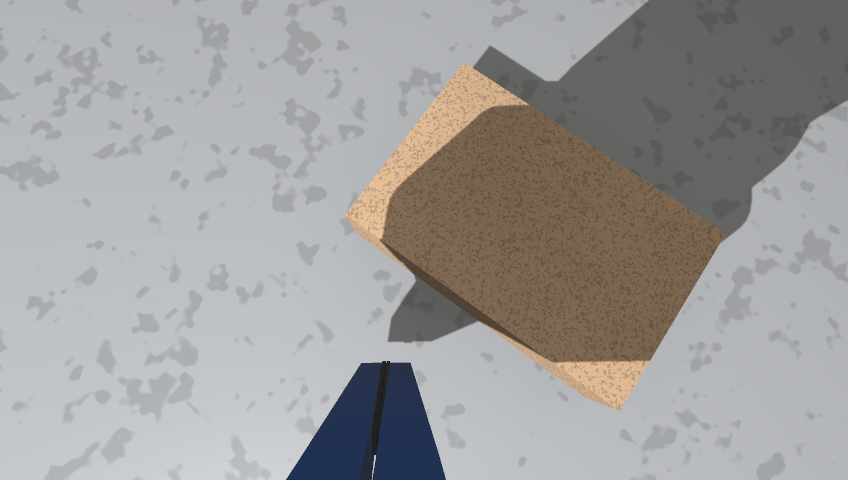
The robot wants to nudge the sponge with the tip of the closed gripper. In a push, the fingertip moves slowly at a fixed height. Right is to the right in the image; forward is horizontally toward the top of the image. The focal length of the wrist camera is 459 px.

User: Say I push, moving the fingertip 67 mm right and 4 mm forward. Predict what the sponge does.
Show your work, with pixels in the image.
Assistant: The push goes from (386, 370) to (586, 356).
In the image, it goes mostly right.
The center of mass is at (525, 233).
The push's line passes below the center of mass.
Pushing right, below the center of mass, turns it counterclockwise.
Answer: It slides, and turns counterclockwise by about 15° (seen from above).

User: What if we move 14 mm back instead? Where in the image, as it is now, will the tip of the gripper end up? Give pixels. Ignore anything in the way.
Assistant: (385, 415)
